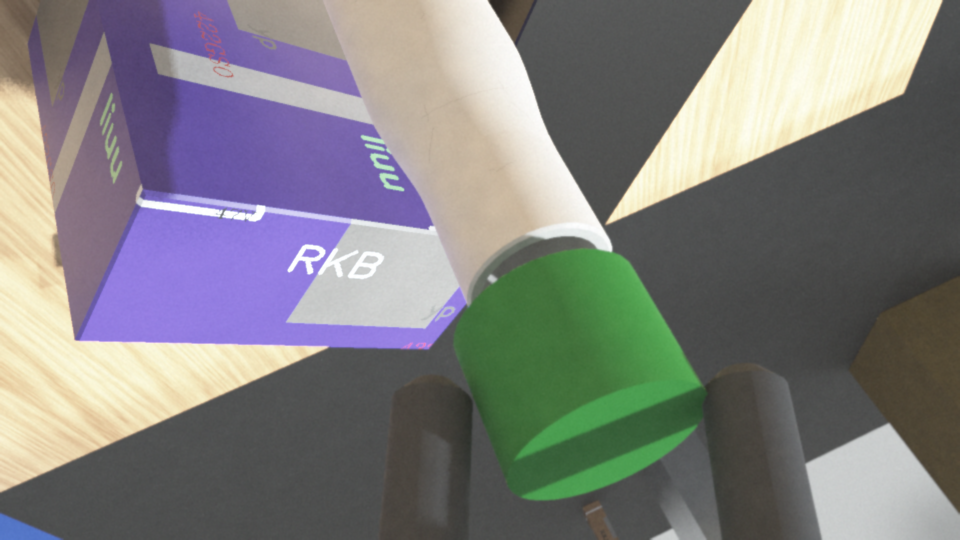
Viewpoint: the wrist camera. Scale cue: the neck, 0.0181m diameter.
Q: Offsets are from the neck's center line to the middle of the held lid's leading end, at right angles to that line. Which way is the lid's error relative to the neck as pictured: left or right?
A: Left

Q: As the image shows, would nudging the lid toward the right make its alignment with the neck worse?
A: No

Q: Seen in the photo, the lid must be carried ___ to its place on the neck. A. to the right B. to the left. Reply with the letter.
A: A
